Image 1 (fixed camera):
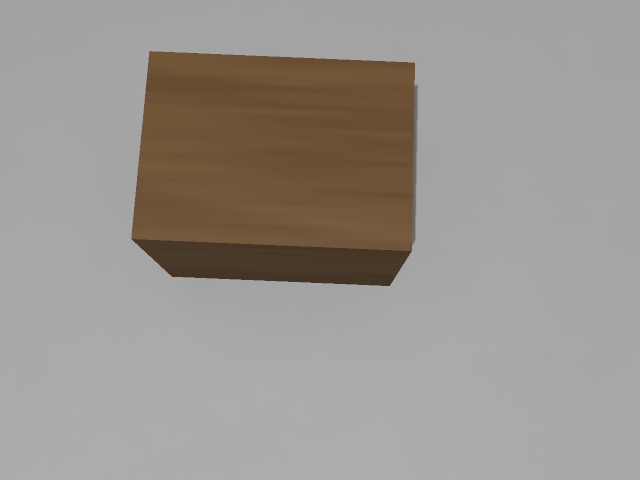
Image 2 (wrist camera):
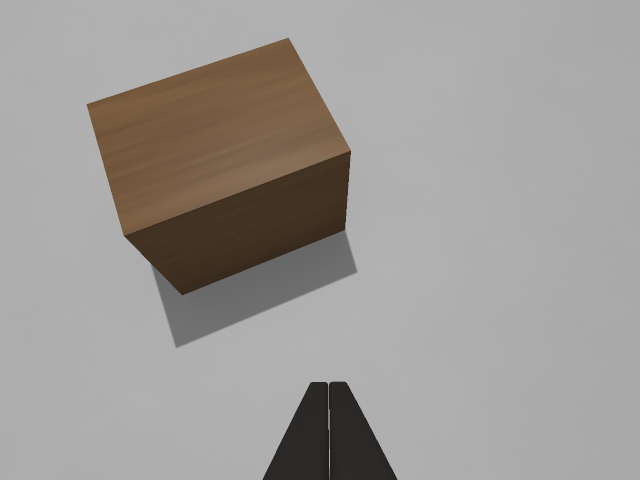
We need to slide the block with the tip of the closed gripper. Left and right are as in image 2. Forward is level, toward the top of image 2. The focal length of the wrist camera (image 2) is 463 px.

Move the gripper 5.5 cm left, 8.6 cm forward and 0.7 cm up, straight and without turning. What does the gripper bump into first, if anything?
The block
